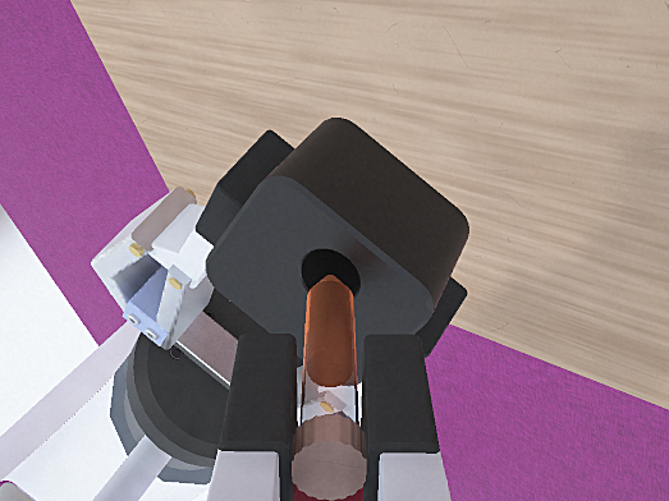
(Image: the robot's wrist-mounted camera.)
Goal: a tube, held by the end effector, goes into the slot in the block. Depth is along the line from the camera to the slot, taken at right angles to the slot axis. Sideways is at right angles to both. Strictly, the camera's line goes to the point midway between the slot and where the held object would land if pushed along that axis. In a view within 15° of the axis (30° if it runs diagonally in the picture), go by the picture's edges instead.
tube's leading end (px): (330, 279)
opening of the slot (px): (329, 277)
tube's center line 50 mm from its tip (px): (329, 444)
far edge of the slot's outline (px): (315, 297)
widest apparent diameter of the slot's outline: 63 px
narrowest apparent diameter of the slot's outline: 49 px
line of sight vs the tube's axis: 30°
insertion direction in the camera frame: [0.37, -0.47, 0.80]
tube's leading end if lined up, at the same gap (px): (328, 278)
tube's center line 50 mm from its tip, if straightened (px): (217, 442)
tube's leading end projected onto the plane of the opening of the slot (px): (331, 278)
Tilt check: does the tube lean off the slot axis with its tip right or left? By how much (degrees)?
left, 17°
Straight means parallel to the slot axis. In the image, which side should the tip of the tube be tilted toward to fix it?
Right
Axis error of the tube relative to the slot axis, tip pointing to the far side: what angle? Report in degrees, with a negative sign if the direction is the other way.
13
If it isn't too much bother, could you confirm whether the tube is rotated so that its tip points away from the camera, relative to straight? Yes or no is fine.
Yes
